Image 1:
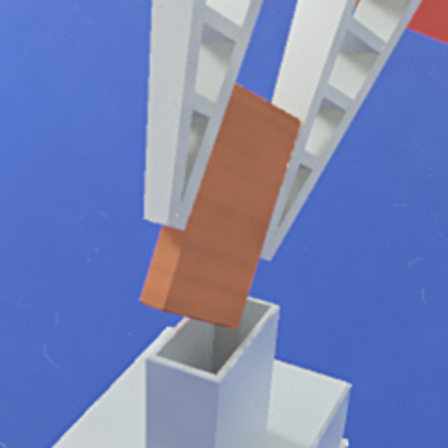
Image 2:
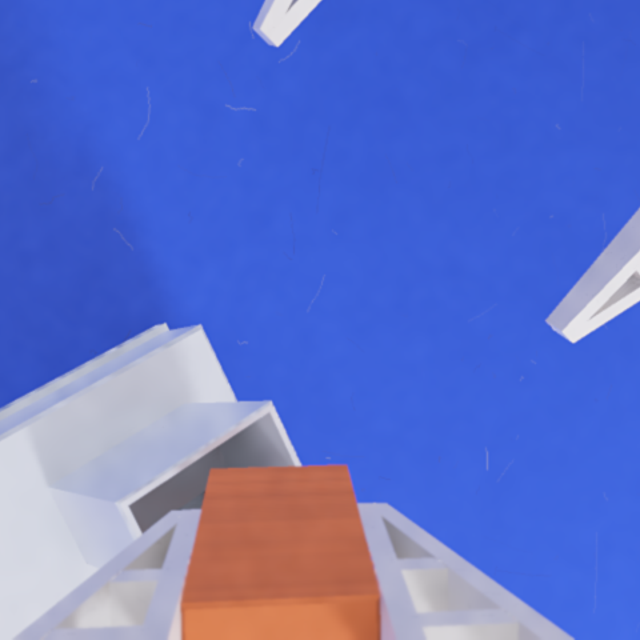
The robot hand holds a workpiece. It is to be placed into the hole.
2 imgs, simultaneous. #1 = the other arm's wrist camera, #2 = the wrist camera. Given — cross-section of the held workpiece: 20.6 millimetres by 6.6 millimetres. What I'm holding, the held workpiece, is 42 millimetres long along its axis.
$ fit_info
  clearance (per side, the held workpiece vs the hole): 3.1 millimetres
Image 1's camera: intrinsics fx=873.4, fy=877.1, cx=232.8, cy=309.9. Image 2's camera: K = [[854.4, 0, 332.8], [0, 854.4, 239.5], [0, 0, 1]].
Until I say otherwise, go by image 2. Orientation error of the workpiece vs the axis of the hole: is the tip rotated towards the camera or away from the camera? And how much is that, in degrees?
28 degrees away
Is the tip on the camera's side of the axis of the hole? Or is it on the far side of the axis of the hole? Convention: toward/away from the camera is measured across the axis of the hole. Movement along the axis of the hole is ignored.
Far side
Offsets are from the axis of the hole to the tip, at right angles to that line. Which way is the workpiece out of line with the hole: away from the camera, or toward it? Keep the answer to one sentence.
It is out of line away from the camera.
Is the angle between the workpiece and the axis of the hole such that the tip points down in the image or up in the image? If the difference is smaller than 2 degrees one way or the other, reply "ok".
Up
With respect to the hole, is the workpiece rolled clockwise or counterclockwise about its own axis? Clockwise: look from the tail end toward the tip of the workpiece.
Clockwise
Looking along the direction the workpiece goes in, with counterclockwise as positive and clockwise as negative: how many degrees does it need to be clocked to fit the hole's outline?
24°
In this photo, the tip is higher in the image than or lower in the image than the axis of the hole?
Higher
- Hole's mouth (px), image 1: (216, 329)
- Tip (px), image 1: (189, 317)
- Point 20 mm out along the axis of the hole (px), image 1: (221, 239)
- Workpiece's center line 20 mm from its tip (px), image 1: (220, 214)
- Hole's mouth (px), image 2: (220, 492)
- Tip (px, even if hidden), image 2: (279, 486)
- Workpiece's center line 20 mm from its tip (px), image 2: (280, 541)
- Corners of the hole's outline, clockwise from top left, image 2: (127, 505), (269, 411), (302, 480), (166, 582)
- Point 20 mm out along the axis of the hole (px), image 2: (289, 503)
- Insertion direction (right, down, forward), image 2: [-0.56, 0.17, 0.81]
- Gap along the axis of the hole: 5.8 mm
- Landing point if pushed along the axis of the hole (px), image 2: (260, 484)
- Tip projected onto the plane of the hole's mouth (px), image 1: (188, 342)
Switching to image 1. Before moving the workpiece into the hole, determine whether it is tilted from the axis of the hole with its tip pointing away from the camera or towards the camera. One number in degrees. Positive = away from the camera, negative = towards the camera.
-31
